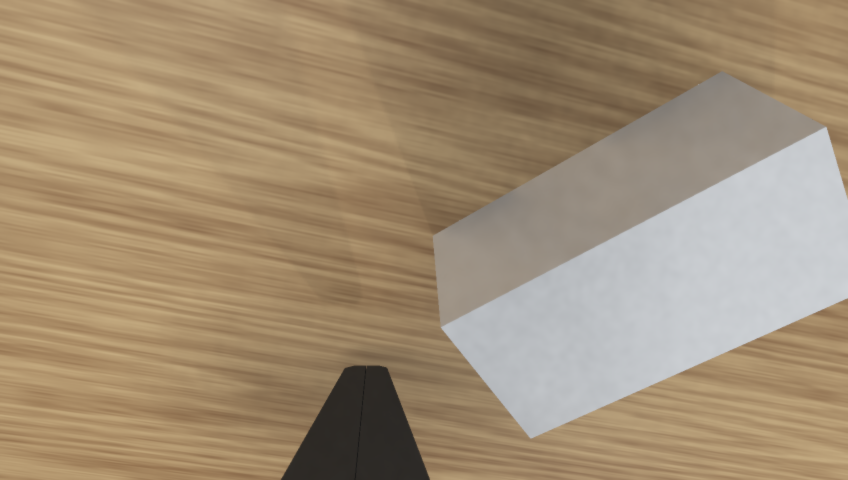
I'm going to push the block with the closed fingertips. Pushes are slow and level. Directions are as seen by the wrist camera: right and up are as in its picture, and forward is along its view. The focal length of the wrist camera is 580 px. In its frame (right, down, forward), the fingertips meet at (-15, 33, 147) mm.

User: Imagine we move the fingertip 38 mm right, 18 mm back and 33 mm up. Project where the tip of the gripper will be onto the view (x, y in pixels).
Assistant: (527, 238)

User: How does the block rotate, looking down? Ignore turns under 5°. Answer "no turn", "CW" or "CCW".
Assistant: CW
